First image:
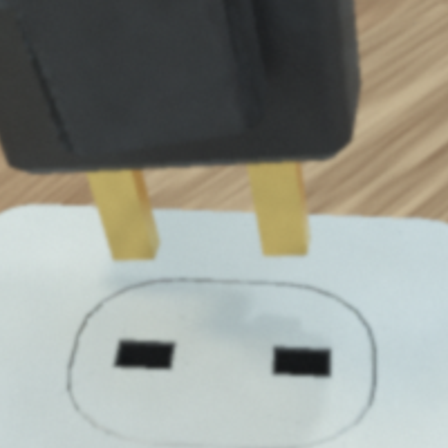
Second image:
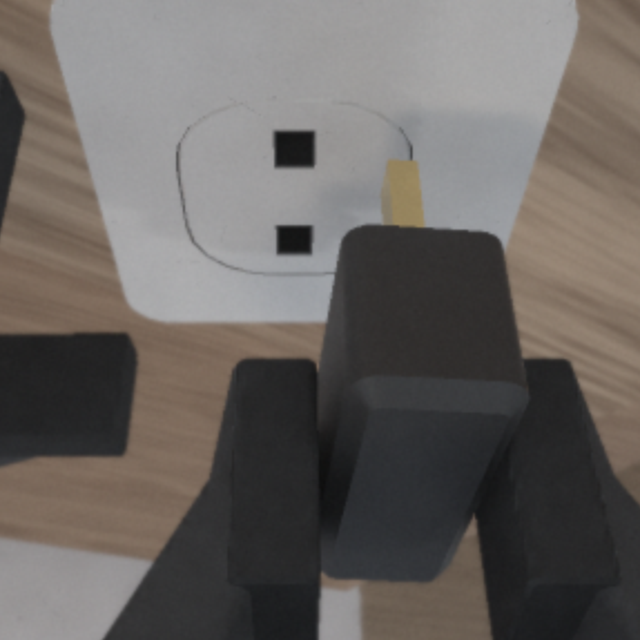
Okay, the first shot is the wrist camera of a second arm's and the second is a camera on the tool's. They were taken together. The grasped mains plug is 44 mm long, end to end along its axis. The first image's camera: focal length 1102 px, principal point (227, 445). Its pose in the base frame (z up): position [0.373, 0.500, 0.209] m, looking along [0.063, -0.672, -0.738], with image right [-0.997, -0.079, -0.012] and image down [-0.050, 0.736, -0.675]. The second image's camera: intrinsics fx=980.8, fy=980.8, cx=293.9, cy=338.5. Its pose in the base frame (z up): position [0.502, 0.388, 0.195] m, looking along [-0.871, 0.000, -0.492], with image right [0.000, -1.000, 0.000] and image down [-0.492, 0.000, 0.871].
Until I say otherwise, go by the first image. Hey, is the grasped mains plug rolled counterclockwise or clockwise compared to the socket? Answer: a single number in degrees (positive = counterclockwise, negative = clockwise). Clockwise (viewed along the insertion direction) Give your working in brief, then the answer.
Across its tip, its midline runs from (116, 254) to (309, 249)
Matched to the socket, that would run from (115, 260) to (310, 243)
So it's rolled about 5° clockwise
Answer: -5
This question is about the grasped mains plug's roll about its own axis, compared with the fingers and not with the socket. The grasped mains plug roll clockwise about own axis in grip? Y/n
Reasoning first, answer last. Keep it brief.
Across its tip, its midline runs from (116, 254) to (309, 249)
Square in the fingers, that would run from (115, 260) to (310, 243)
So it's rolled about 5° clockwise
Answer: Yes
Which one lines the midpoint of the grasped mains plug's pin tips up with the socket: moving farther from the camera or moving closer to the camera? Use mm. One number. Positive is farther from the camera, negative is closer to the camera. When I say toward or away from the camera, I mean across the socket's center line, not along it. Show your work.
The first image: tip at (211, 252), socket at (223, 358)
The second image: tip at (385, 232), socket at (294, 198)
Let g be the gap along the axis, d the offset away from the first image's camera, and s the offset to the right in the first image
s ≈ -1.3 mm
In the first image it looks 15.1 mm out along the axis: 0.73 g + 0.68 d = 15.1
In the second image it looks 13.1 mm across the axis (right is positive): 0.99 d + 0.1 s = 13.1
Solving: g = 8.2 mm, d = 13.4 mm
Answer: -13.4
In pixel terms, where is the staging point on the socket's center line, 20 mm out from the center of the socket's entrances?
(220, 241)
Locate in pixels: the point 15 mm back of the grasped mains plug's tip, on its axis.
(191, 161)
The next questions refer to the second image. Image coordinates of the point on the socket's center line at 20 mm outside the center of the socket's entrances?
(294, 312)
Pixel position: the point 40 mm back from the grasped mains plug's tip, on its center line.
(404, 474)
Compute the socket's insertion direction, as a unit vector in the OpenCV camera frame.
[0.00, -0.87, 0.49]
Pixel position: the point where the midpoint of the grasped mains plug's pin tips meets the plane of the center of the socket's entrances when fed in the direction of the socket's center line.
(383, 187)
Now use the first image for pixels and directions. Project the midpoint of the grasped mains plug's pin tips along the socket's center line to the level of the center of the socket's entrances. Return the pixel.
(212, 296)
